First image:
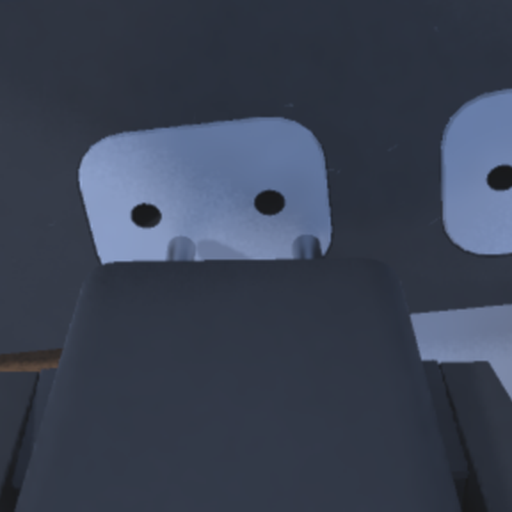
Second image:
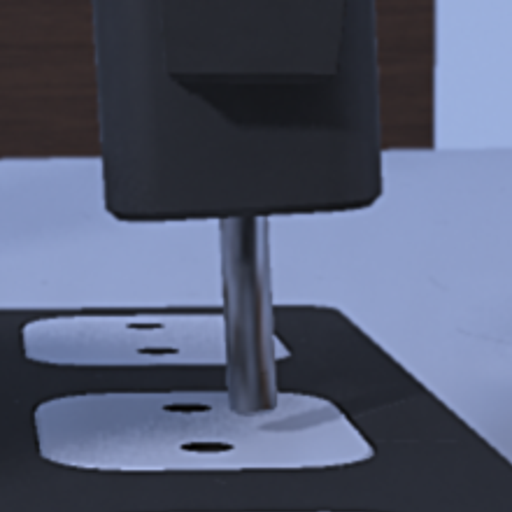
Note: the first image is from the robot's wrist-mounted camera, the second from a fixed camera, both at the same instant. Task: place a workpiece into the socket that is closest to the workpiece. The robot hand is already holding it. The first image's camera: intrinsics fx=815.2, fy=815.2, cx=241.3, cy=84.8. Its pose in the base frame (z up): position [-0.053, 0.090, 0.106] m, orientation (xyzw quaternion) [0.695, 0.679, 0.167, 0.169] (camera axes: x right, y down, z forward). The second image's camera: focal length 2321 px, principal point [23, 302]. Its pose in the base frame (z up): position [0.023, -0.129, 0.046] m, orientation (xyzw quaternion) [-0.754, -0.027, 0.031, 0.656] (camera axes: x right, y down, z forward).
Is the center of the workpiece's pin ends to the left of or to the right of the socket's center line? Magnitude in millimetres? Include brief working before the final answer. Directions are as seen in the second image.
Tip at [251, 392], socket at [196, 426]
Gap along the axis ≈ 2.3 mm
Pushed straight in, it lands at [251, 416]
Its miss has a component of 54.8 px to the right
Scale that way ≈ 10.7 px/mm
Offset = 54.8 / 10.7 = 5.1 mm
So: 5.1 mm right
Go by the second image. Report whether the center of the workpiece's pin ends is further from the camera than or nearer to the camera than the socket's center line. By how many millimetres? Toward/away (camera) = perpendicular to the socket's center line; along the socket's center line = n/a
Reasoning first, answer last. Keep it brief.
The second image: tip at [251, 392], socket at [196, 426]
The first image: tip at [244, 245], socket at [207, 209]
Let g be the gap along the axis, d the offset away from the second image's camera, and s the offset to the right in the second image
s ≈ 5.1 mm
In the second image it looks 3.3 mm out along the axis: 0.98 g + 0.19 d = 3.3
In the first image it looks 5.9 mm across the axis (right is positive): 1.0 d + 0.08 s = 5.9
Solving: g = 2.3 mm, d = 5.5 mm
So: 5.5 mm further
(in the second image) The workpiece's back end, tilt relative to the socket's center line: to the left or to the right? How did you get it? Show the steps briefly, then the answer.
Tip at [251, 392]
20 mm back along its center line: [240, 182]
If it were straight, that would be at [251, 181]
The difference has a component of 11.3 px to the left
At about 10.75 px/mm, that's 11.3 / 10.75 = 1.1 mm
Its back end leans asin(1.1 / 20) = 3° that way, so its tip points to the right
So: Left
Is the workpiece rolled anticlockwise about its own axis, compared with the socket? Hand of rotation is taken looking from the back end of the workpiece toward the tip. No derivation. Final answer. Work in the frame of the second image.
No
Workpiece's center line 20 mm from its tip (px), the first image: [242, 336]
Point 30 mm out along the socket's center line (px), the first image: [198, 359]
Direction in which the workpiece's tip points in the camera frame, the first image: [0.01, -0.41, 0.91]
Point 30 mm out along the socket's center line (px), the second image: [196, 102]
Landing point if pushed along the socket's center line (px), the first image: [243, 235]
